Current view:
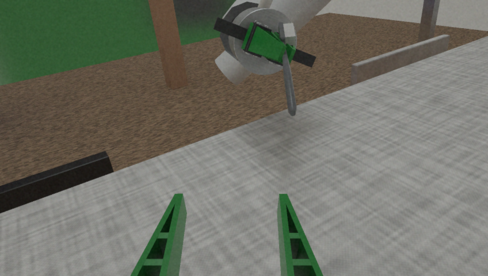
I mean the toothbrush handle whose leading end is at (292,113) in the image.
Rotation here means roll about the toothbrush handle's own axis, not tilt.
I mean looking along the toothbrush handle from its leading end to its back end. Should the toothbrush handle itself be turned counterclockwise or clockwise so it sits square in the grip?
clockwise
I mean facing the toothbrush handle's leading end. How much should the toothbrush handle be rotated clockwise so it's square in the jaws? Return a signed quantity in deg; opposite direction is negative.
28
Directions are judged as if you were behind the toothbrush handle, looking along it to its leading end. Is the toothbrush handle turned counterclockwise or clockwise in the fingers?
clockwise
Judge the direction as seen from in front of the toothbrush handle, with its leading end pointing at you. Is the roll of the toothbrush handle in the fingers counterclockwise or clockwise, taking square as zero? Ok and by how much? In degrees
counterclockwise, 28°
